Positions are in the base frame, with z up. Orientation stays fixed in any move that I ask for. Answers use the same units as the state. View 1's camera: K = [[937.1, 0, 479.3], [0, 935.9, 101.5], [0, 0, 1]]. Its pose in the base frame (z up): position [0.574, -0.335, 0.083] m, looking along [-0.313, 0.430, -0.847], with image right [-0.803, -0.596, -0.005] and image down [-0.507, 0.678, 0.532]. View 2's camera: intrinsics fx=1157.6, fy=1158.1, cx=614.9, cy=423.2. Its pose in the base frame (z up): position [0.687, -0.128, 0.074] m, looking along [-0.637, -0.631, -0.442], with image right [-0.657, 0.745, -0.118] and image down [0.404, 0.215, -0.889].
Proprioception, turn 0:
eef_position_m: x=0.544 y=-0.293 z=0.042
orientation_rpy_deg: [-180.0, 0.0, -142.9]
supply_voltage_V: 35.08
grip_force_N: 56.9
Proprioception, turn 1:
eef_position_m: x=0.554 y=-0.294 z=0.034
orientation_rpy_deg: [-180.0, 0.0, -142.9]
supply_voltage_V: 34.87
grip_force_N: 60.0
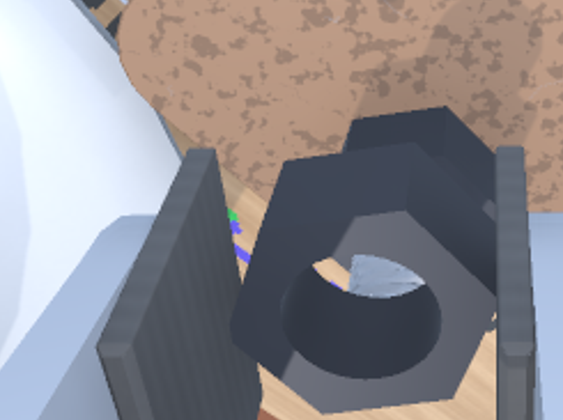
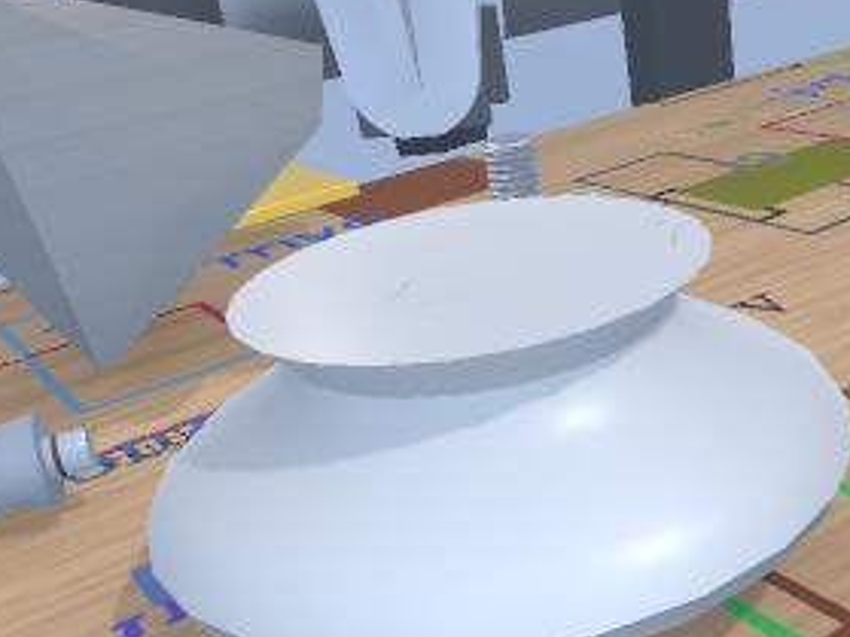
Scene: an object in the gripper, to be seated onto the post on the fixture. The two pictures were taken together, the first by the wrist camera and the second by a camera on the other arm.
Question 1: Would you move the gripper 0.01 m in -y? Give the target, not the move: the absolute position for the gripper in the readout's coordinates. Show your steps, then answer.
Now at x=0.554 y=-0.294 z=0.034
Move by x=0.000 y=-0.010 z=0.000
x: 0.554 + 0.000 = 0.554
y: -0.294 - 0.010 = -0.304
z: 0.034 + 0.000 = 0.034
Final answer: x=0.554 y=-0.304 z=0.034
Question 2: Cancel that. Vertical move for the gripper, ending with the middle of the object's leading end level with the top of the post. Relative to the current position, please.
x=0.000 y=0.000 z=-0.001
